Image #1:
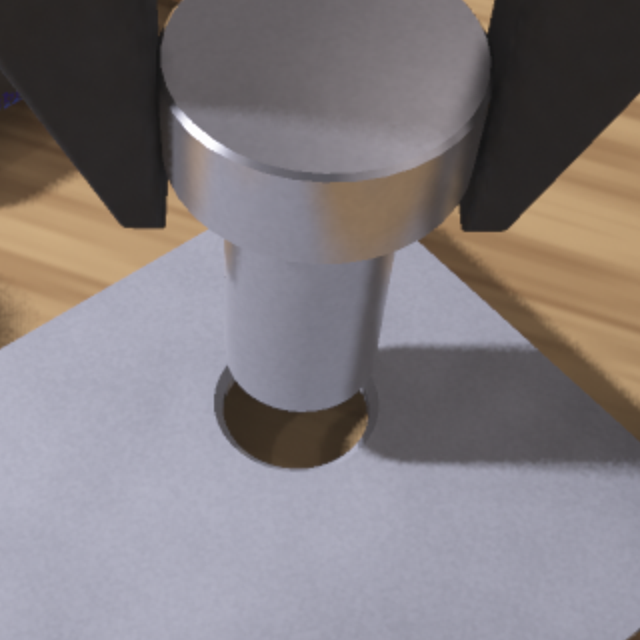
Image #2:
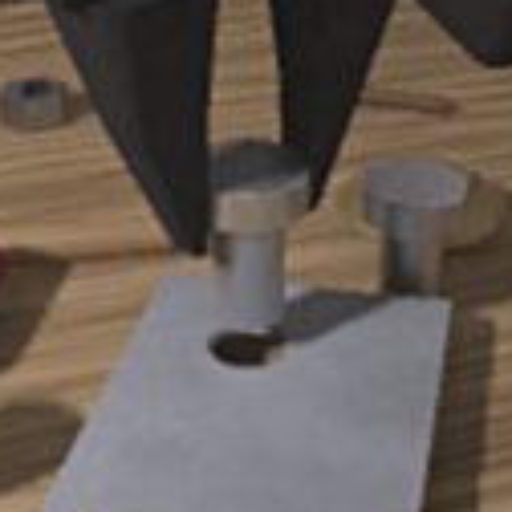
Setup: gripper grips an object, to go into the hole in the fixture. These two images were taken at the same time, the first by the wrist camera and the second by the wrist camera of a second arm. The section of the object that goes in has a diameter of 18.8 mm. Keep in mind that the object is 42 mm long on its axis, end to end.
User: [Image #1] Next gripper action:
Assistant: It's lined up and straight, so guide it straight in.
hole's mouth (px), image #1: (296, 401)
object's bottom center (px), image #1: (300, 349)
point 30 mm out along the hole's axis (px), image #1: (310, 237)
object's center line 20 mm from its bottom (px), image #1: (310, 231)
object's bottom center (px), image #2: (248, 309)
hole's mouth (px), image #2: (249, 344)
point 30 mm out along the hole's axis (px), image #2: (248, 245)
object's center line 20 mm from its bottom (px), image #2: (248, 243)
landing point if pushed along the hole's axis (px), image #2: (248, 344)
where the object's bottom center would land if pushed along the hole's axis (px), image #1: (296, 401)
